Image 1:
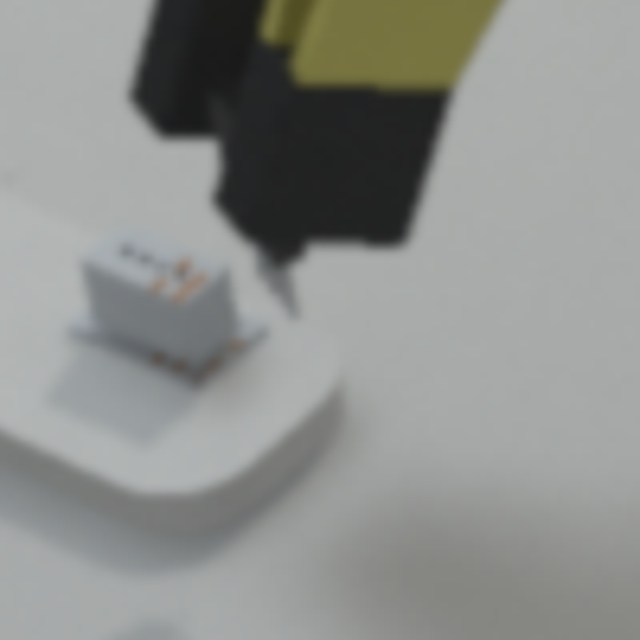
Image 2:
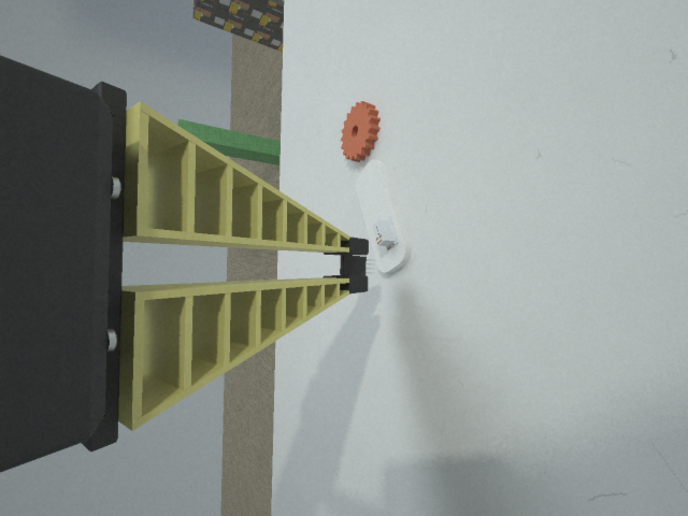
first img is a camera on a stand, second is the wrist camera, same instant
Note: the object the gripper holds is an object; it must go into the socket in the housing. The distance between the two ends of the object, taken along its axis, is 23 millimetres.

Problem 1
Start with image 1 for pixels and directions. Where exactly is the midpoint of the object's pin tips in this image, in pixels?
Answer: (278, 298)

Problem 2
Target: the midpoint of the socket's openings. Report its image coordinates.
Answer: (153, 262)

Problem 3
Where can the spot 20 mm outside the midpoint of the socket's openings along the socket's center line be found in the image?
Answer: (123, 106)

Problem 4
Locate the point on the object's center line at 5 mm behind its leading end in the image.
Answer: (271, 258)

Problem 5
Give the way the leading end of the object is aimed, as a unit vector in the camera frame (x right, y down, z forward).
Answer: [0.10, 0.79, 0.61]

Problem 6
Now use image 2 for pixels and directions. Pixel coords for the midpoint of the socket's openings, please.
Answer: (378, 232)

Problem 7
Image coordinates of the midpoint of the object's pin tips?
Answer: (374, 266)

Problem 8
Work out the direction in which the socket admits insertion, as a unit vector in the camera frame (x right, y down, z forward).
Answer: [0.86, 0.02, 0.51]

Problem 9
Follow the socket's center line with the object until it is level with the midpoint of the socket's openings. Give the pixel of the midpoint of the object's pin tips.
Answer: (383, 266)

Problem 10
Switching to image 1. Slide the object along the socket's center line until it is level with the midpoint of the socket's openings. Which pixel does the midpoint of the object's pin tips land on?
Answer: (287, 350)

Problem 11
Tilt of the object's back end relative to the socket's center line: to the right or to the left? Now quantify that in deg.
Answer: 0°

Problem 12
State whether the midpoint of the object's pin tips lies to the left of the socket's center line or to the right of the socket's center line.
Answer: Right

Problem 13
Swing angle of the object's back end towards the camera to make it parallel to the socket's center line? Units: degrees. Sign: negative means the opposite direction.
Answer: +2

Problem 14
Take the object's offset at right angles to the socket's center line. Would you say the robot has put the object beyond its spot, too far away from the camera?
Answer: No

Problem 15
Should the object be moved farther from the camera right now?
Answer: Yes

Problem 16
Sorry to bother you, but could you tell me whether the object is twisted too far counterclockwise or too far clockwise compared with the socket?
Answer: Clockwise

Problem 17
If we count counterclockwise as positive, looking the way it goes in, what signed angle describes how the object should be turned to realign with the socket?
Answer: 25°

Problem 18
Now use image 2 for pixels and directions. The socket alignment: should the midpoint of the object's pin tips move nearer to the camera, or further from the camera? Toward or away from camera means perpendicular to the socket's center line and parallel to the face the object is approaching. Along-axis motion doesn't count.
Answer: Further

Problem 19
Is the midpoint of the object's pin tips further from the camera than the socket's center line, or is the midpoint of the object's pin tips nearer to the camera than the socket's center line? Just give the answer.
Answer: Nearer

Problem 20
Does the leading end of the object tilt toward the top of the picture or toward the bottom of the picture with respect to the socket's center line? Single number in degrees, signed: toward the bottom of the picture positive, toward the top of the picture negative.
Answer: +2

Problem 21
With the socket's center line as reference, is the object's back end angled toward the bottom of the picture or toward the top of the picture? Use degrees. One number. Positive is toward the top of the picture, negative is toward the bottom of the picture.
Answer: +2

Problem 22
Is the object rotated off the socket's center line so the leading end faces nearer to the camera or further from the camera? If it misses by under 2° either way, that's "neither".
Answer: neither
